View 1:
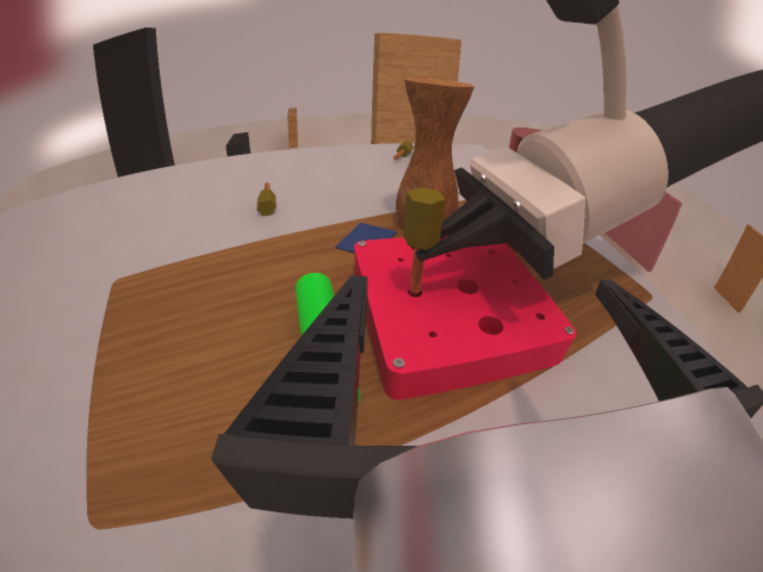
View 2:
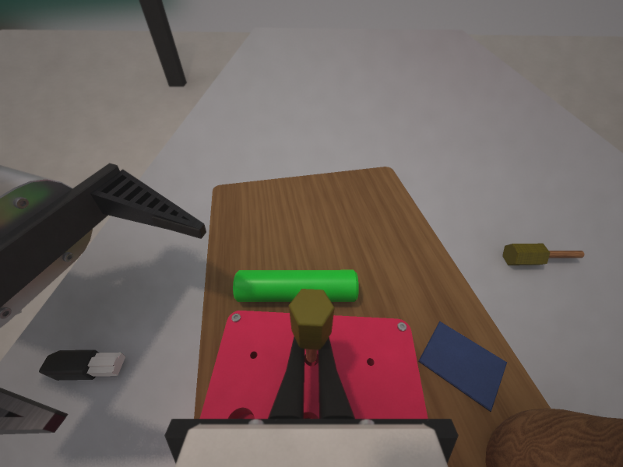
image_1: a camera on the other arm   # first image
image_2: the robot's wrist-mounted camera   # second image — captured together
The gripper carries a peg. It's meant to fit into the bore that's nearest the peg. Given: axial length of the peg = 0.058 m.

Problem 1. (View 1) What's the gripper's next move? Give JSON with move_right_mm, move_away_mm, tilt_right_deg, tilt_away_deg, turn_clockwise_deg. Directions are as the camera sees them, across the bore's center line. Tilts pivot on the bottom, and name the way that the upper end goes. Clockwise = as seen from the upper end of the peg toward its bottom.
{"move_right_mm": 0.1, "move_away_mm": 0.1, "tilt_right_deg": 0, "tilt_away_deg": 0, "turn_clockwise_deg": 0}
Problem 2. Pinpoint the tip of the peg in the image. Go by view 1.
(415, 289)
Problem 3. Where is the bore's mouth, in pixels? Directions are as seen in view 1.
(414, 292)
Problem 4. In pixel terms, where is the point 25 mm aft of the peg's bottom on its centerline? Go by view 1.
(419, 252)
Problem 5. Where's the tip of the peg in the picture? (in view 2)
(311, 356)
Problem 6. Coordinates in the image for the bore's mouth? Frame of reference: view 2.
(311, 358)
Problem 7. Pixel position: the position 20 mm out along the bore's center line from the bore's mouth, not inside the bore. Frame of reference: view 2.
(311, 344)
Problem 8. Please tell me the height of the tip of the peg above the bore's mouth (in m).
0.002 m
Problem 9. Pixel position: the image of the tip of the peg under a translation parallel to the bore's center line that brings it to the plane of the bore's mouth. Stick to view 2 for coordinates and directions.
(311, 358)
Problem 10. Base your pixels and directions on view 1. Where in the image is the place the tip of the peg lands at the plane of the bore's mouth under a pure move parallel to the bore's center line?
(414, 292)
